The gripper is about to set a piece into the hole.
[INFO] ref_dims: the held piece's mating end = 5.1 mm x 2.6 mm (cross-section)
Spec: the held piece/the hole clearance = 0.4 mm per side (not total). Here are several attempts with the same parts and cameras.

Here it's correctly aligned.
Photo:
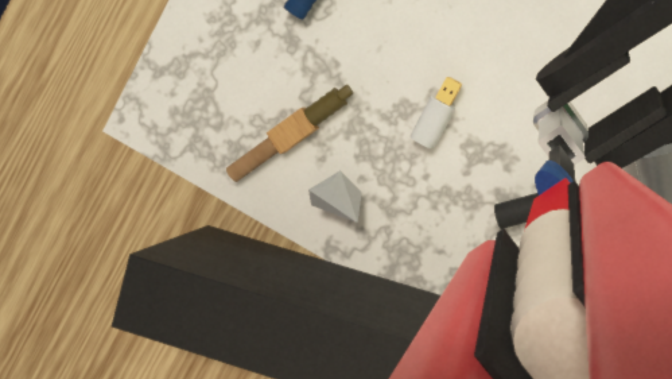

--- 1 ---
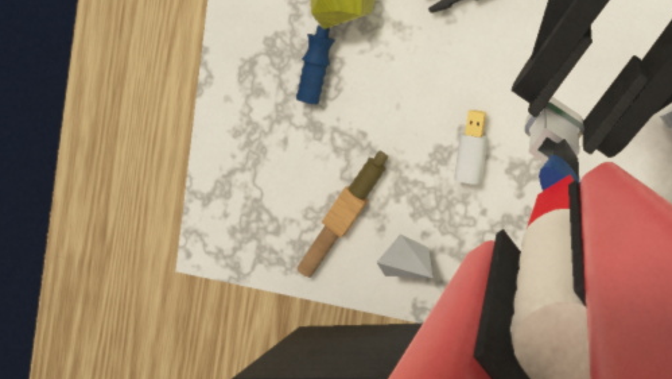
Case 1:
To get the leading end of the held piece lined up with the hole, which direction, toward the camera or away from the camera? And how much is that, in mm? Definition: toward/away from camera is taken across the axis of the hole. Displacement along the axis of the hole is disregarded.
0.0 mm
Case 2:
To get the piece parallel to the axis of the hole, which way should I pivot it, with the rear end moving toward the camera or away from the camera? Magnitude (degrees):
toward, 1.5 deg
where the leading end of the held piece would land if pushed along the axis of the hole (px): (566, 151)

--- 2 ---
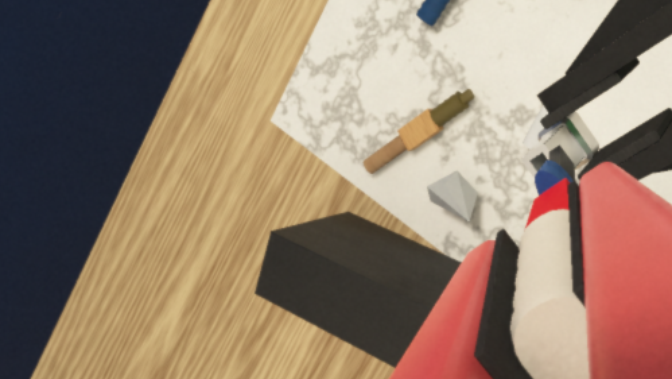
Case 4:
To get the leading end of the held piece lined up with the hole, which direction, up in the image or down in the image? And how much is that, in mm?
down, 2.9 mm
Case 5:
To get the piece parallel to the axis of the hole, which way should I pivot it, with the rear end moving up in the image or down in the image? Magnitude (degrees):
up, 0.2 deg
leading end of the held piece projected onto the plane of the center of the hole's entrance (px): (562, 156)

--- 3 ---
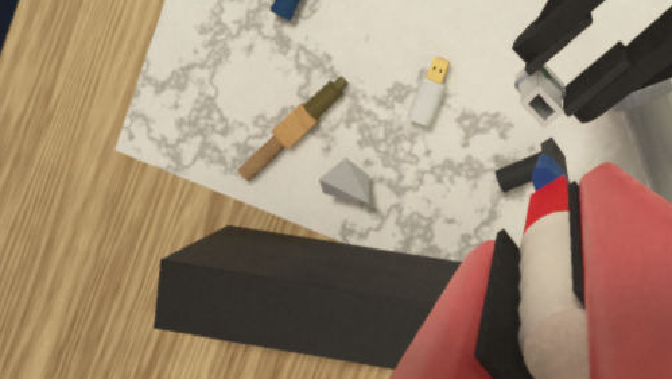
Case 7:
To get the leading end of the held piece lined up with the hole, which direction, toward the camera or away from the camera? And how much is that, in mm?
toward, 1.0 mm
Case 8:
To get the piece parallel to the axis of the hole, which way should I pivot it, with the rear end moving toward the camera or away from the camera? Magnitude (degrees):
0.0 deg
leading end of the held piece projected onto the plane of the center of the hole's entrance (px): (548, 111)

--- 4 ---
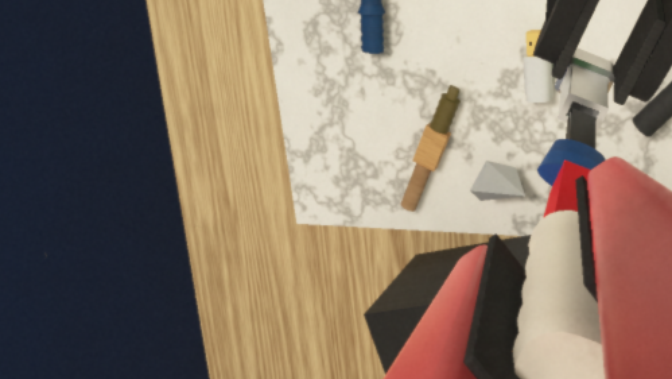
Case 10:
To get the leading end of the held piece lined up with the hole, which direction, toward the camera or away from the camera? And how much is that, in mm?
away, 0.1 mm
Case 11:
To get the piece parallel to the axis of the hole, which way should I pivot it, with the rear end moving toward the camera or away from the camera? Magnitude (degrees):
away, 0.1 deg
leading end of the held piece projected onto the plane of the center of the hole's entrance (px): (581, 113)

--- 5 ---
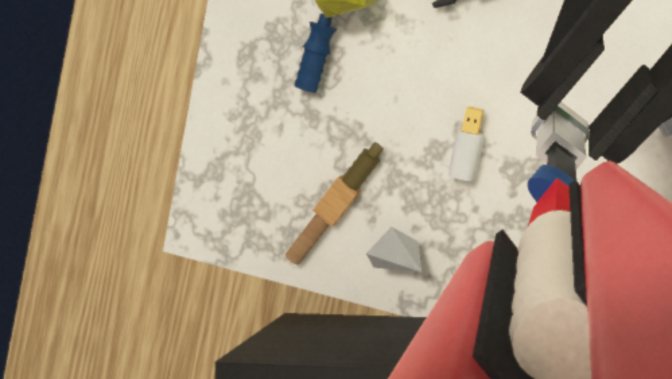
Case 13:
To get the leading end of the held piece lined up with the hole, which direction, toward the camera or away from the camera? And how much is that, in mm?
0.0 mm
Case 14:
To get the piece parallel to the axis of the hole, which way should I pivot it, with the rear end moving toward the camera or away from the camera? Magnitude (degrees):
0.0 deg
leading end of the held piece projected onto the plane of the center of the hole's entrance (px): (561, 155)

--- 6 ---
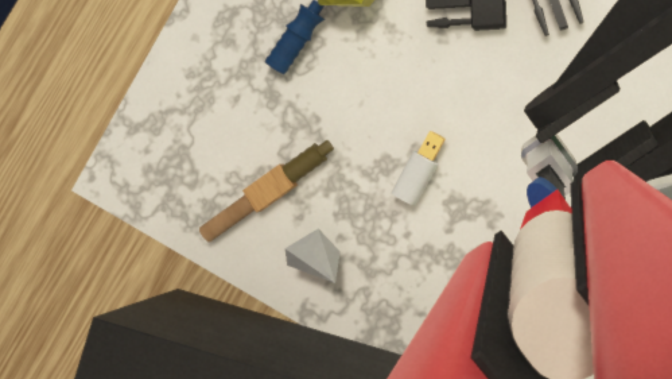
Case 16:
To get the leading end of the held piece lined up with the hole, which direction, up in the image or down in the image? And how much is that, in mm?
0.0 mm
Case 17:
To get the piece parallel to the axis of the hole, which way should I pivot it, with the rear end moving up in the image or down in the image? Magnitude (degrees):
down, 0.1 deg
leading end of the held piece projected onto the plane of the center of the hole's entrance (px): (551, 180)

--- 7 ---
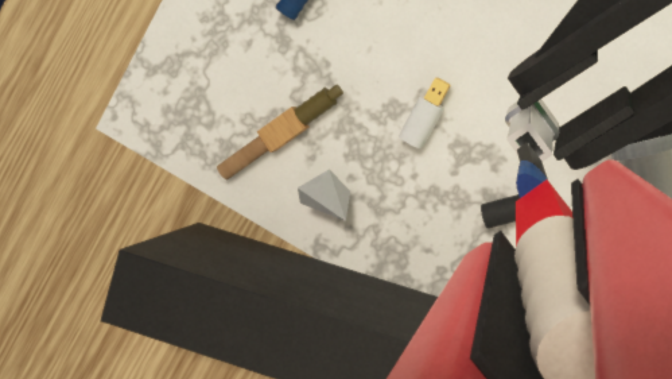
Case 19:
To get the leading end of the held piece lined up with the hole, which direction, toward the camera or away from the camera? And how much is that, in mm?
away, 1.3 mm
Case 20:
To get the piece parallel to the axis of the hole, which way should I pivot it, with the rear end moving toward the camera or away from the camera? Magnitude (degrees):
toward, 1.4 deg
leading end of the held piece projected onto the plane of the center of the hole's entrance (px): (530, 140)
